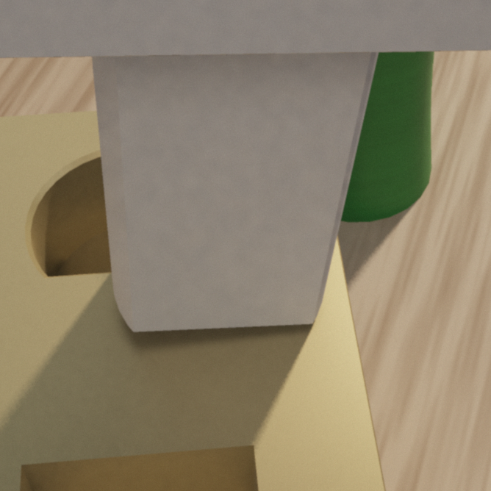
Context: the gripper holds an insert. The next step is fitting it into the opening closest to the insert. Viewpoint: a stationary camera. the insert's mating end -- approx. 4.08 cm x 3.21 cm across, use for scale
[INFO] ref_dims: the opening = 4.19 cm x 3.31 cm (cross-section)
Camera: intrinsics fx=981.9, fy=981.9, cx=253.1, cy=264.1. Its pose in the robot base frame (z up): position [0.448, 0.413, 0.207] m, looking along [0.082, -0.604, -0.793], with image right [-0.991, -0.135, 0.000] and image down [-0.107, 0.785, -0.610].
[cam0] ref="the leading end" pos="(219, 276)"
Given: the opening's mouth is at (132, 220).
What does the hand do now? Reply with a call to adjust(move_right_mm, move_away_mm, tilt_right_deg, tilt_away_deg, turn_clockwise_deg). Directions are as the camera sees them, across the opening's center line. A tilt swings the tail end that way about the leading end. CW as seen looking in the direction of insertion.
adjust(-16.0, 18.6, -3, 3, 0)
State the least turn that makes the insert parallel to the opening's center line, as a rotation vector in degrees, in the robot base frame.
[2, 4, 0]
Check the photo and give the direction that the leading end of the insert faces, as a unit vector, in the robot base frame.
[0.07, -0.03, -1.00]
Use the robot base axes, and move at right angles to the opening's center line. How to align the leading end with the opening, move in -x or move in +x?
+x
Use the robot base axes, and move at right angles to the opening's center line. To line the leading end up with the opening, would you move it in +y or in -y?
-y
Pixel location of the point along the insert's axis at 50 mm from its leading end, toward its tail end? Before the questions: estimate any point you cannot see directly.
(231, 89)
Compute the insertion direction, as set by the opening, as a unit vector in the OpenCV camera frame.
[0.00, 0.61, 0.79]
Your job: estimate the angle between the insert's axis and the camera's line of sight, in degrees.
34°
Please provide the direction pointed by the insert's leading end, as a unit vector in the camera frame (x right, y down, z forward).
[-0.07, 0.57, 0.82]
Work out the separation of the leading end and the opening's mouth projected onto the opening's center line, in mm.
3 mm
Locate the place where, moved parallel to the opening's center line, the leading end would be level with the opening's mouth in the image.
(219, 285)
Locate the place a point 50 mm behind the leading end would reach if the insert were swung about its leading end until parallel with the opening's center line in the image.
(210, 79)
